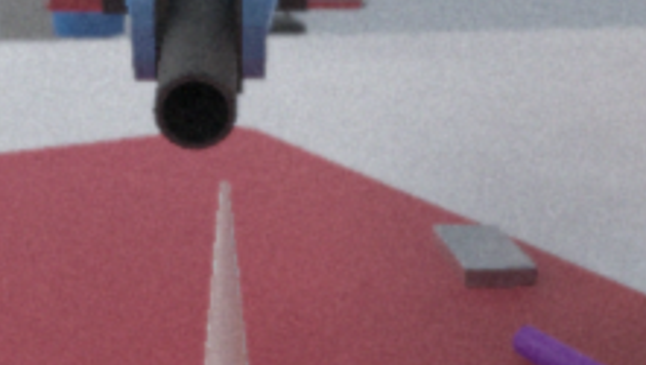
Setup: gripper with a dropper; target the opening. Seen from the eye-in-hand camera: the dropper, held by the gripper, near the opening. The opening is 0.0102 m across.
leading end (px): (224, 184)
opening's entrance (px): (195, 112)
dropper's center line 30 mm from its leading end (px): (225, 310)
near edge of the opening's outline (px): (196, 80)
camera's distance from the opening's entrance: 16.4 cm
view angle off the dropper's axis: 26°
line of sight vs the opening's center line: 22°
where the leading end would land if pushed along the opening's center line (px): (224, 112)
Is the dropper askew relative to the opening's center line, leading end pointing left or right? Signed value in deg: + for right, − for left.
0
